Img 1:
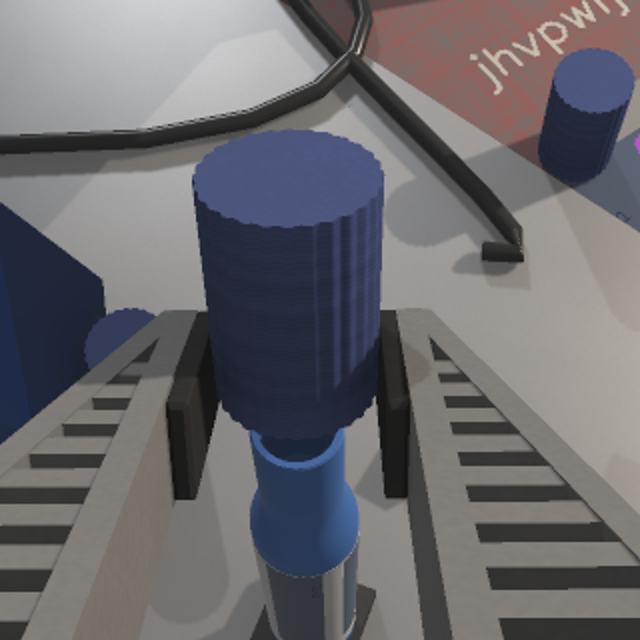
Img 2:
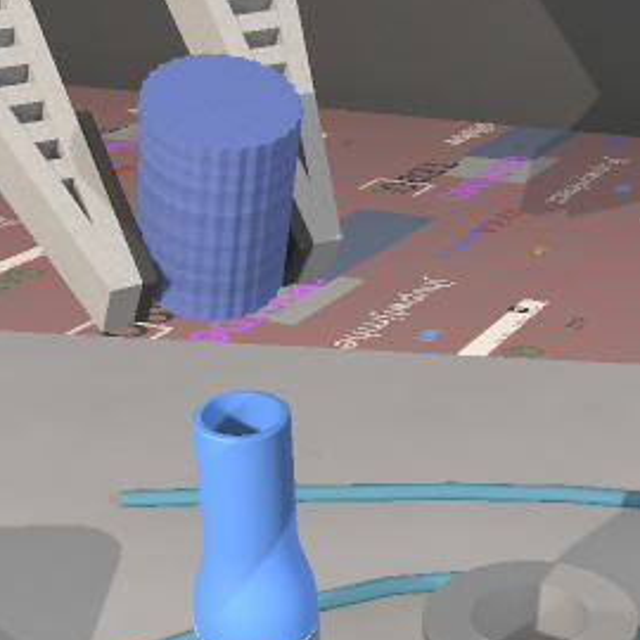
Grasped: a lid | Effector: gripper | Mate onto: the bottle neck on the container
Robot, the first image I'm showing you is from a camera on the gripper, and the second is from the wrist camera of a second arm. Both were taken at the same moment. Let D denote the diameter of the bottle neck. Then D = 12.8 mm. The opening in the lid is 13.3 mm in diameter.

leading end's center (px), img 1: [297, 383]
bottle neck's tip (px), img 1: [297, 426]
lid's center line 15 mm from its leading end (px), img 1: [292, 273]
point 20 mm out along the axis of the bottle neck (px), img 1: [290, 344]
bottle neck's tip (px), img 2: [241, 414]
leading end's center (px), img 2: [210, 270]
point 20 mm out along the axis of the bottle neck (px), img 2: [230, 276]
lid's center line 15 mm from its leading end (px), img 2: [217, 177]
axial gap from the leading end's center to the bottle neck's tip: 1.90 cm
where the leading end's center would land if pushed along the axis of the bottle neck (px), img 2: [221, 399]
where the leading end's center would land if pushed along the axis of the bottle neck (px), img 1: [302, 458]
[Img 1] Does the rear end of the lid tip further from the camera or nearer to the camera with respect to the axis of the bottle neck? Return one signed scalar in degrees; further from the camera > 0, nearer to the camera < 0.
18
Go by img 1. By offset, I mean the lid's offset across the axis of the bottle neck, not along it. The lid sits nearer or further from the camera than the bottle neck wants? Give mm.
Nearer, 4.7 mm.
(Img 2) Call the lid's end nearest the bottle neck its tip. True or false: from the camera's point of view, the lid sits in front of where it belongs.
False
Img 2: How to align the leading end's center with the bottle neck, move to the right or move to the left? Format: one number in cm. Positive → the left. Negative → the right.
-0.24
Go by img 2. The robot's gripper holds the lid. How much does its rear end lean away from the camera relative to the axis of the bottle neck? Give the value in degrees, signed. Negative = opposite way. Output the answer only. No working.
-17
